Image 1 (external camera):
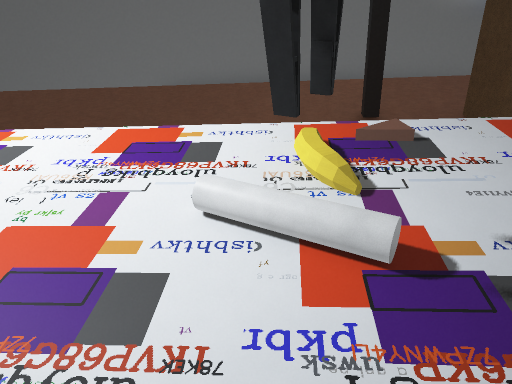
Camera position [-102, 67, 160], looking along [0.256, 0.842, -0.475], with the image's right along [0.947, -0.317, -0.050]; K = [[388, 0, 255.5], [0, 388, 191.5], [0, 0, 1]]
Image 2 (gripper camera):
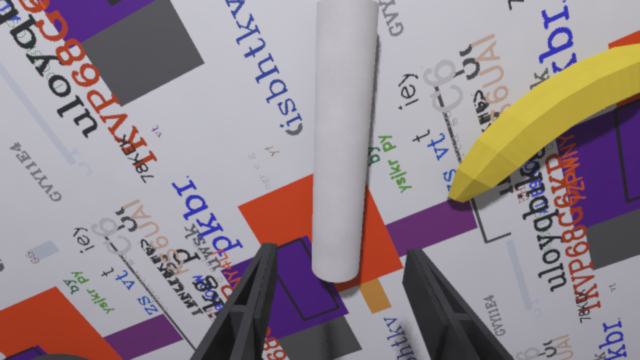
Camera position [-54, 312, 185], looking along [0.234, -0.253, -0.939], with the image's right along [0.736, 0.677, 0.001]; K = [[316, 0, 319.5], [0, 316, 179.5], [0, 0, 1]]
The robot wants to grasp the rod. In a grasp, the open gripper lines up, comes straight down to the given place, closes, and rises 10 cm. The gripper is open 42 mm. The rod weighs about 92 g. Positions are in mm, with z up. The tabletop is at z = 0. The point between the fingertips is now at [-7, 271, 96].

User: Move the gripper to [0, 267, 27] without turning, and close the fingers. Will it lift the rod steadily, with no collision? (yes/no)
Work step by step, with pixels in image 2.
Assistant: Open fingertips: [298, 198] and [375, 201]
Their height above the table: 27 mm
Way in: clear.
The fingers overlap it by 3 mm from their tips.
They meet a corner or a slope.
That's too steep for friction to hold.
Answer: no

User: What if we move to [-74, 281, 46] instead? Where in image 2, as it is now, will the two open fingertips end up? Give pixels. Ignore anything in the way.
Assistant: [184, 84] and [284, 89]

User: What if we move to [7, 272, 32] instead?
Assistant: [313, 205] and [392, 209]

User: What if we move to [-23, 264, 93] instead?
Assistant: [226, 242] and [352, 247]
